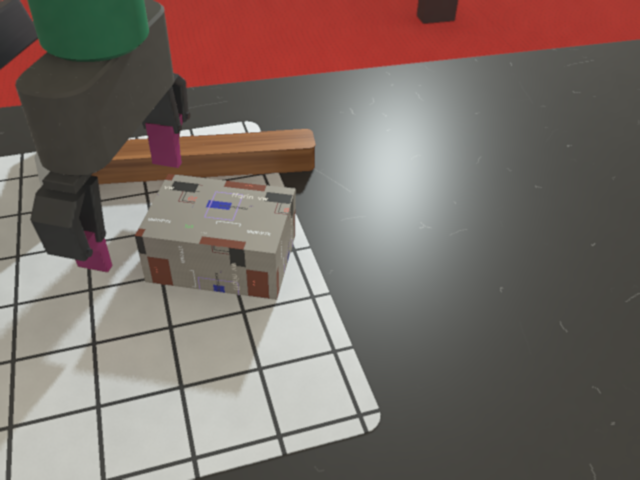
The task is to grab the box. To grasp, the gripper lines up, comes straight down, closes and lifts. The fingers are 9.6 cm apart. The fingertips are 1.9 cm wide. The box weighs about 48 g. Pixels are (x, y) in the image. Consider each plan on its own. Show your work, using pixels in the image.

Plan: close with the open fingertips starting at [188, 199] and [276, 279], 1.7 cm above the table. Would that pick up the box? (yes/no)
Way in: a finger hits the box at [172, 178].
Answer: no

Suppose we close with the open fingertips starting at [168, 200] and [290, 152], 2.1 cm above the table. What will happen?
Way in: a finger hits the box at [171, 186].
Answer: A finger hits the box on the way in.

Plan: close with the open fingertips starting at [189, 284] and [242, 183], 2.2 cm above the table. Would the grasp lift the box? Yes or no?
Way in: clear.
The fingers overlap it by 1.7 cm from their tips.
Width at the pads: 6.0 cm
Once gripped, the pads press on it head-on.
Weight: about 48 g
Center of mass: [221, 235], 0.2 cm horizontally from the middle of where it's gripped
The pads can hold that.
Answer: Yes

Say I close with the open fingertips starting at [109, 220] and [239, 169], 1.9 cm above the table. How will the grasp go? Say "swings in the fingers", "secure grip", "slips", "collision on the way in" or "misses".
Way in: clear.
The fingers overlap it by 1.9 cm from their tips.
They meet a corner or a slope.
That's too steep for friction to hold.
Answer: slips

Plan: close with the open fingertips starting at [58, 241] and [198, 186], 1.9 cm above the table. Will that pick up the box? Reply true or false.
Way in: clear.
The fingers overlap it by 2.0 cm from their tips.
They only catch its edge, so the first finger pushes it aside.
Answer: false

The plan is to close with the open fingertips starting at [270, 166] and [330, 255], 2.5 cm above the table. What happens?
Way in: clear.
The fingers overlap it by 1.4 cm from their tips.
They meet a corner or a slope.
That's too steep for friction to hold.
Answer: It slips out as the fingers close.
